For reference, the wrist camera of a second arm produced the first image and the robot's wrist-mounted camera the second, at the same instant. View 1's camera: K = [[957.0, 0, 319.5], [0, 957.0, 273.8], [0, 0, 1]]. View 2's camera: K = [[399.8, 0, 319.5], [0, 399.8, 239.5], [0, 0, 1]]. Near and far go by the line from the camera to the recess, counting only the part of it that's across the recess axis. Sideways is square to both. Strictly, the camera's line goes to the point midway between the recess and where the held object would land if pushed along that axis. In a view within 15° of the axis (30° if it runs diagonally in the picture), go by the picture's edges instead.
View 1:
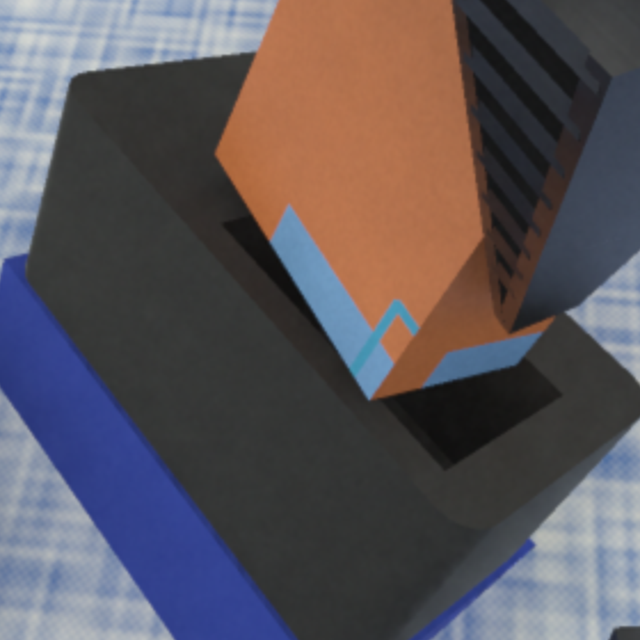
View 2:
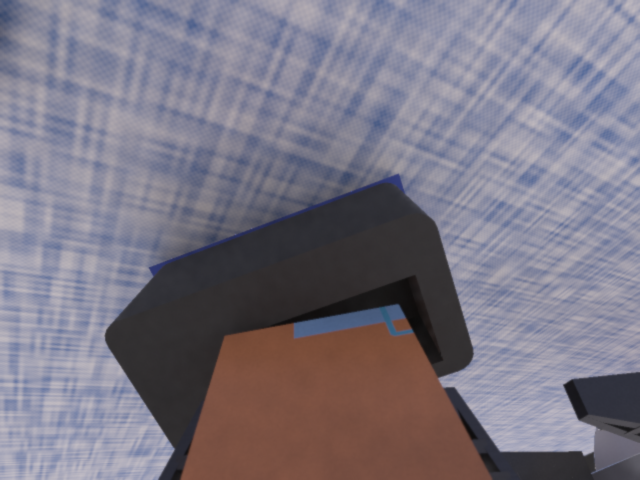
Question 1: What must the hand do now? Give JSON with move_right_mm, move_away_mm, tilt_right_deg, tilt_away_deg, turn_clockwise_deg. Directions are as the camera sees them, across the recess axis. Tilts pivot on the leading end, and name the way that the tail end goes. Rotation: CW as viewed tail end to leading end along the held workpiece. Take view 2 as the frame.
{"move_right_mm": 8.4, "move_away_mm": -2.5, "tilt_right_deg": -2, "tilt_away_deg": 1, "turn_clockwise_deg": -11}
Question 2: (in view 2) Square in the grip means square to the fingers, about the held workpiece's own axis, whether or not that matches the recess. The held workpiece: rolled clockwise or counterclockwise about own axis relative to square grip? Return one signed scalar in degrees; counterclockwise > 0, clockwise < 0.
7
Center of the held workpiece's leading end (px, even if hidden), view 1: (360, 259)
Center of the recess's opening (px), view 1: (392, 309)
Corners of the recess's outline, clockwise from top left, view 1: (220, 223), (352, 186), (563, 395), (444, 471)
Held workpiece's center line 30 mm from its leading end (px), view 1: (452, 104)
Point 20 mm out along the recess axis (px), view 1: (450, 211)
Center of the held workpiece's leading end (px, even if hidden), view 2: (320, 362)
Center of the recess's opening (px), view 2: (348, 347)
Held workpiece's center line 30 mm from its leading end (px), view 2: (328, 445)
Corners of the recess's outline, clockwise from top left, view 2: (248, 333), (415, 274), (443, 360), (288, 411)
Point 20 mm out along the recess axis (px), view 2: (355, 394)
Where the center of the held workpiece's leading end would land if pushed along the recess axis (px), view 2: (320, 357)
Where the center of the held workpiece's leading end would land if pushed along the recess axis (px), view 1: (354, 270)
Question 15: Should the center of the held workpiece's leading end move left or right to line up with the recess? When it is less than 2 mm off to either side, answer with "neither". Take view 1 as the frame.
Right
